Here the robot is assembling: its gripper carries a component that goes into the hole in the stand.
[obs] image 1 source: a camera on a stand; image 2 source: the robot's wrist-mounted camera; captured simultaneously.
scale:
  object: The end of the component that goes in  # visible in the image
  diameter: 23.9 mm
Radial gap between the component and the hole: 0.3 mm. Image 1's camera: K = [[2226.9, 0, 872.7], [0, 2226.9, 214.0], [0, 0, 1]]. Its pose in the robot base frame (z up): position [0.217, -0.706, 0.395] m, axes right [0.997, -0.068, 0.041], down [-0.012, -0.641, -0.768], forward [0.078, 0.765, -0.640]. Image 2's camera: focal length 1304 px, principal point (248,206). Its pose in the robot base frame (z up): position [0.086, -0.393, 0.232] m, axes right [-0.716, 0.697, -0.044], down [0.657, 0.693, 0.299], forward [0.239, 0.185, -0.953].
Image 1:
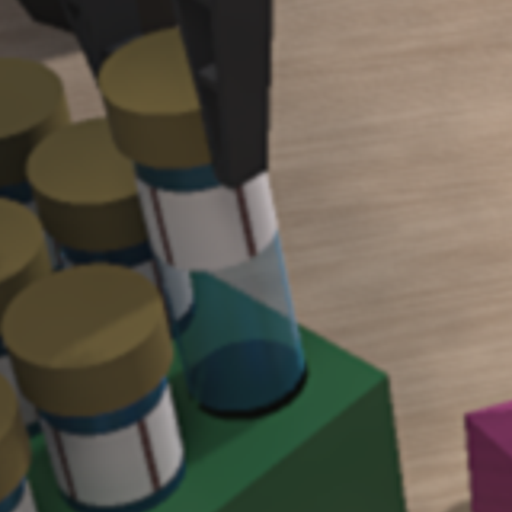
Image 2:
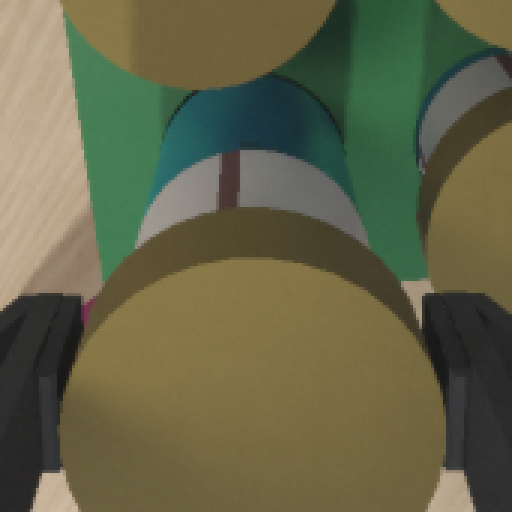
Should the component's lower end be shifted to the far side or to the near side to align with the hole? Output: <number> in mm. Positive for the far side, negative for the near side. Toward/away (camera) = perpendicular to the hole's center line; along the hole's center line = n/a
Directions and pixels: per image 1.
0.1
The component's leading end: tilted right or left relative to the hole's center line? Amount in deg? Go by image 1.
right, 1°
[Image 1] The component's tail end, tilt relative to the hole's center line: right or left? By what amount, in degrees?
left, 1°
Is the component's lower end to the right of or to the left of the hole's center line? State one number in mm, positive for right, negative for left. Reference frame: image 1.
-0.2
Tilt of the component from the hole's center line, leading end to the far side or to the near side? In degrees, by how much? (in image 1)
near side, 2°
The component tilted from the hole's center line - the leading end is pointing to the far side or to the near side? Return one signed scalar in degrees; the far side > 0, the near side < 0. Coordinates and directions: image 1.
-2
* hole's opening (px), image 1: (248,379)
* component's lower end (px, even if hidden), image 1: (246,374)
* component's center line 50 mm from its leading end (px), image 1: (203,182)
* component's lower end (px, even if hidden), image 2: (251,163)
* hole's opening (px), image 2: (252,162)
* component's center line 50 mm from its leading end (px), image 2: (252,307)
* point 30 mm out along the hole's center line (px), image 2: (241,235)
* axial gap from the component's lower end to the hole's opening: 1.7 mm
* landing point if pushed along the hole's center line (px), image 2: (252,160)
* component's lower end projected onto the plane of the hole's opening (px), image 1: (247,380)
